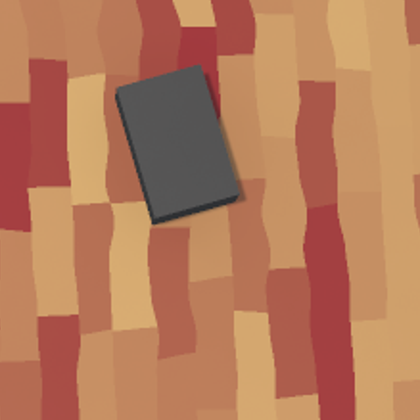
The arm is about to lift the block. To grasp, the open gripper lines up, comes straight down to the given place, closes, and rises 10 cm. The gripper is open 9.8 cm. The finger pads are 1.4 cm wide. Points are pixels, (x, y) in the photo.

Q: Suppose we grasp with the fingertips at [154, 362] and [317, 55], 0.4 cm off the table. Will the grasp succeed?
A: No
